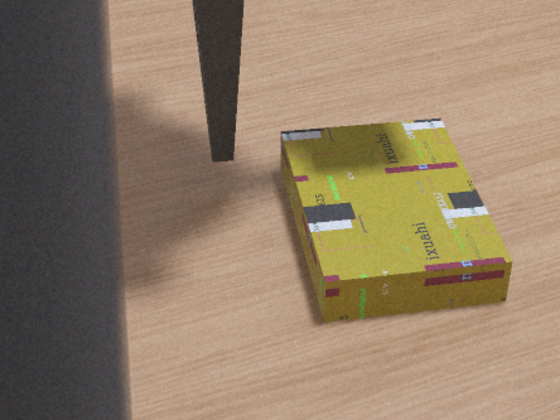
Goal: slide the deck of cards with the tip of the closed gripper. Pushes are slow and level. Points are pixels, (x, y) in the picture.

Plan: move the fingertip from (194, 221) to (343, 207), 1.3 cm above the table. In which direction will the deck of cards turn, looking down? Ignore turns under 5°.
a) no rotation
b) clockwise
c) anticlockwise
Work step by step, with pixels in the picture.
In the picture, it goes mostly right.
The center of mass is at (387, 211). Projected to the push's height, it's at (387, 203).
The push's line passes through the center of mass.
Pushing right, through the center of mass, slides it with almost no turn.
Answer: a
